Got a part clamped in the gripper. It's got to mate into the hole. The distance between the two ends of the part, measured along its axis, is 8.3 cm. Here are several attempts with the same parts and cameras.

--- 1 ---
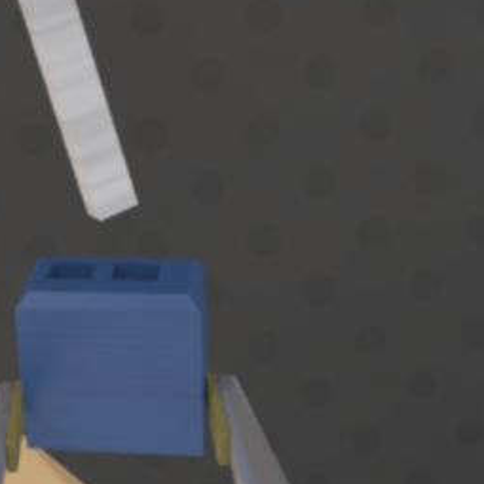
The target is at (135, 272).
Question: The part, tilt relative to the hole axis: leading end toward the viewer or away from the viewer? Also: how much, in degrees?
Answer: 2 deg toward
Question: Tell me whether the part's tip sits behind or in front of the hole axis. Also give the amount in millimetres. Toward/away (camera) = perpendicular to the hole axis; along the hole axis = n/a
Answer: 0.1 mm behind
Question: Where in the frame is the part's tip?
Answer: (113, 209)

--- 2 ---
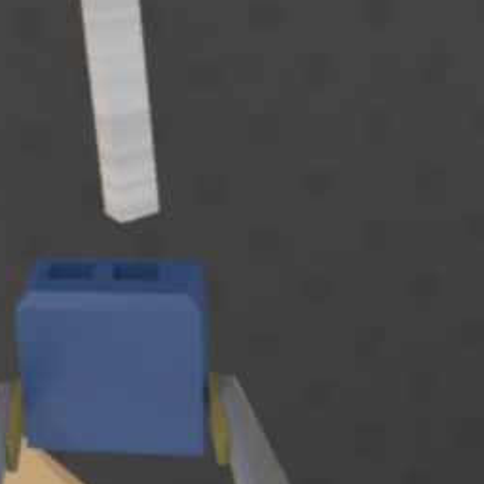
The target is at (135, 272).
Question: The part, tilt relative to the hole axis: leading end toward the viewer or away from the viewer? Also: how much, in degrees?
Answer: 0 deg
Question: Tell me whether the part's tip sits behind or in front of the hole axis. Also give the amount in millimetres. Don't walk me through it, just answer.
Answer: 2.0 mm in front
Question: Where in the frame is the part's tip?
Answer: (132, 212)

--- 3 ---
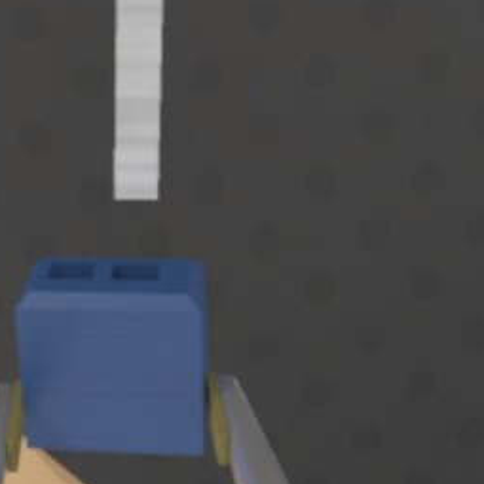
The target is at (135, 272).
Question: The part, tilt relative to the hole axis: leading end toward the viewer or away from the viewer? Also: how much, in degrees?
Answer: 1 deg away
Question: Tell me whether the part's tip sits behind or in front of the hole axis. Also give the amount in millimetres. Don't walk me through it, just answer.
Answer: 3.9 mm behind
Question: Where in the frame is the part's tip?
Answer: (135, 193)

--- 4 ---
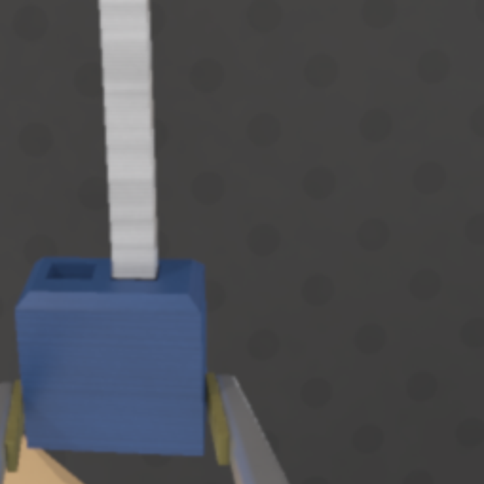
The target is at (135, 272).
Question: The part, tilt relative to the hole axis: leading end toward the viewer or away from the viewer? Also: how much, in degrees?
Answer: 0 deg
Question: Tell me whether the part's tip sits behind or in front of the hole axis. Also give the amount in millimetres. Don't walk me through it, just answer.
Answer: 0.0 mm
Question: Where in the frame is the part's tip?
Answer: (135, 271)

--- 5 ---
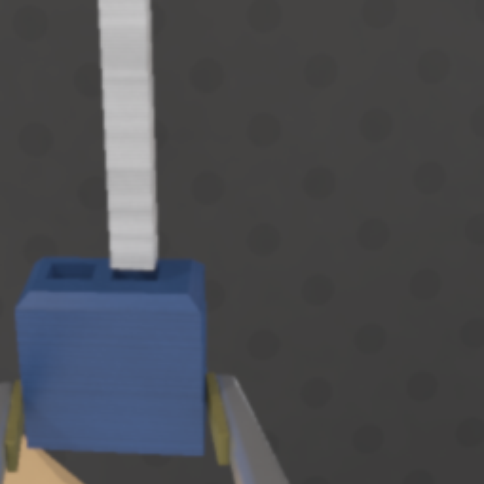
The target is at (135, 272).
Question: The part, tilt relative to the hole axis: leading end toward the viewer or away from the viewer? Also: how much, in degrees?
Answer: 0 deg
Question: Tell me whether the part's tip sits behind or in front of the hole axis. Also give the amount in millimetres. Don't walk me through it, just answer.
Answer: 2.0 mm in front
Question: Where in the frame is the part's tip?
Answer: (134, 262)

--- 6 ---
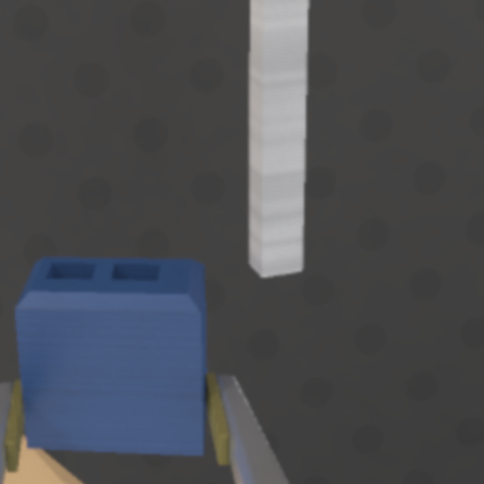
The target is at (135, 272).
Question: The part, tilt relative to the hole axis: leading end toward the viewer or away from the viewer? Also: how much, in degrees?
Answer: 0 deg
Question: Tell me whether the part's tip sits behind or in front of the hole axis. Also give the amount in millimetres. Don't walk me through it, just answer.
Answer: 2.1 mm in front
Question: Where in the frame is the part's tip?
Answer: (275, 268)
